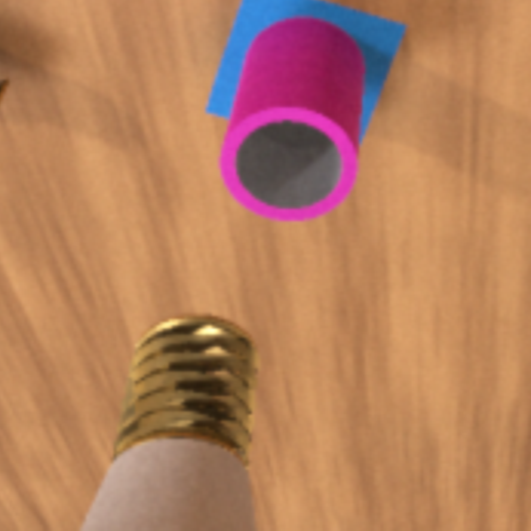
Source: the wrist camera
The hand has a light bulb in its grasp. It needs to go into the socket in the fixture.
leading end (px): (197, 352)
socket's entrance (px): (288, 165)
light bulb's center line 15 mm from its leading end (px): (172, 519)
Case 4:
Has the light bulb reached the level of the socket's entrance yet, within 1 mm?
no
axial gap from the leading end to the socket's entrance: 32.0 mm
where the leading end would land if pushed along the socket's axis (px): (246, 137)
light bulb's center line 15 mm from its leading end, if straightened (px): (162, 503)
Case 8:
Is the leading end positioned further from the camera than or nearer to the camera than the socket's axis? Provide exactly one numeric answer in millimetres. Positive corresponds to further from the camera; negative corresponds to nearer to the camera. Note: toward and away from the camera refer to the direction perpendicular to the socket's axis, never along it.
-3.0
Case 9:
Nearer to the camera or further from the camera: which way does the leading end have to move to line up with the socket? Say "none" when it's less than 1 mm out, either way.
further
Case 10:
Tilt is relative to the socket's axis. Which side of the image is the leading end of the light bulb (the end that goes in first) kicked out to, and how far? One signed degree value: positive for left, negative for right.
4.0°
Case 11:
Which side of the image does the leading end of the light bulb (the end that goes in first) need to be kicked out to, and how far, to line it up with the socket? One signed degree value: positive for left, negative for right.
-4.0°
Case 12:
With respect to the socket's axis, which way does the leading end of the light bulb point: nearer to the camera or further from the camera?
nearer
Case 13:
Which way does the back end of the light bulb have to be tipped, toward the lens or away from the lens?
Toward the lens
